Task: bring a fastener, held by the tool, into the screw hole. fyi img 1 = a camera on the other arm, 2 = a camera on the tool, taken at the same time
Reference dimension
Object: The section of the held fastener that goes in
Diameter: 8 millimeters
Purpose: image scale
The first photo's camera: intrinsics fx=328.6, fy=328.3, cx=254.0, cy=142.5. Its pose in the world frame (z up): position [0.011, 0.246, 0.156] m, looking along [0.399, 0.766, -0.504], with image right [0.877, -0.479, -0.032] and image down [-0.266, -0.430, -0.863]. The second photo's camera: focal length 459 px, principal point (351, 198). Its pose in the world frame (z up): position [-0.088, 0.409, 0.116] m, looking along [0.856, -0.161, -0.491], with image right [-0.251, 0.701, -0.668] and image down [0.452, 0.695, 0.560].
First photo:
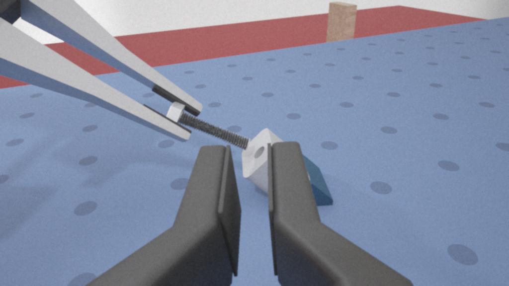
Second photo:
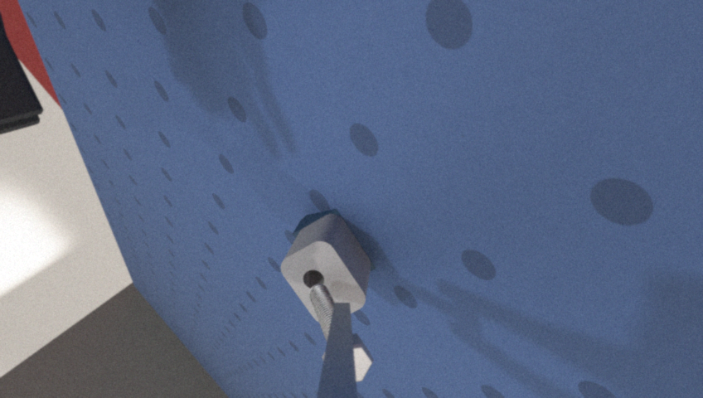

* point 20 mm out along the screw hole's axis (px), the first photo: (233, 132)
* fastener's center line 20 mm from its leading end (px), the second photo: (329, 317)
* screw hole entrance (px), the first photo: (259, 152)

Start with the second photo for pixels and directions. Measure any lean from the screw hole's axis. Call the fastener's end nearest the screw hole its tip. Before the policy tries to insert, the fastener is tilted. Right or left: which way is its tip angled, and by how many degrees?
Left, 19 degrees

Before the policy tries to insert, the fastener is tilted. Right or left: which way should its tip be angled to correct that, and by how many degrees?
Right, 19 degrees
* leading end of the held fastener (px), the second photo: (318, 292)
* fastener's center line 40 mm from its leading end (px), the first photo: (183, 118)
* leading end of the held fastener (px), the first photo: (247, 144)
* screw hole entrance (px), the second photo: (313, 279)
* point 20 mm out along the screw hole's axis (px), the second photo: (303, 306)
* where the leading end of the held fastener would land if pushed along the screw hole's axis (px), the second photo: (321, 283)

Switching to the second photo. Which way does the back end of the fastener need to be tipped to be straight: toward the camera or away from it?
The back end needs to be tipped away from the camera.

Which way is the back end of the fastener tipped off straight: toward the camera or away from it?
The back end is tipped toward the camera.
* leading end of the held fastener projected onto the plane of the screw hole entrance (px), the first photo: (256, 151)
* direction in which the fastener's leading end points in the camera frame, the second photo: [-0.26, -0.24, 0.94]

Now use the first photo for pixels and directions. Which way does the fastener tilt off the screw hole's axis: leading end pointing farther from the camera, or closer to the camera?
closer
